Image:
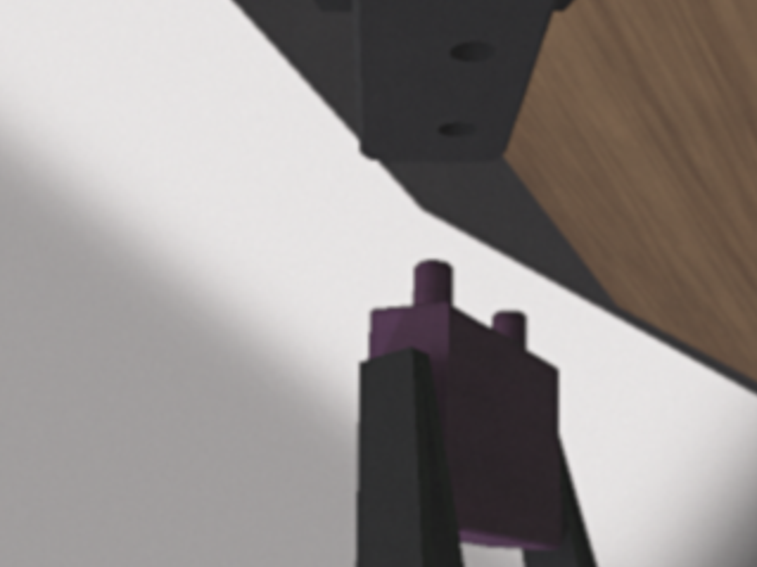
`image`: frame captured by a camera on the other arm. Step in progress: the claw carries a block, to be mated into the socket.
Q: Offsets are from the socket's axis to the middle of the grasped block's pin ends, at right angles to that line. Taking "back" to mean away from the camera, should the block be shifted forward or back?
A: forward
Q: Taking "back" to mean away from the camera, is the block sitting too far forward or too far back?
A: too far back
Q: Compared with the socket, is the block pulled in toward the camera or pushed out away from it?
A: Pushed out
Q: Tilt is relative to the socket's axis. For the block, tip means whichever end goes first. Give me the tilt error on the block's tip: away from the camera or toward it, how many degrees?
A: Away from the camera, 3.4°
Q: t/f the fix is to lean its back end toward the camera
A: false
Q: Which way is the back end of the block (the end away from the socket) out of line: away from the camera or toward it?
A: Toward it
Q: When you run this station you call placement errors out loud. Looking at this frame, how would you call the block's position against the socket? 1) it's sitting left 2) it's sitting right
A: 2
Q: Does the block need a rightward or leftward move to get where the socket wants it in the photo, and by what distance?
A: Leftward, 1 mm
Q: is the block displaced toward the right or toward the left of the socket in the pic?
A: toward the right
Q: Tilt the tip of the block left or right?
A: Left
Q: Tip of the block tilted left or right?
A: Right
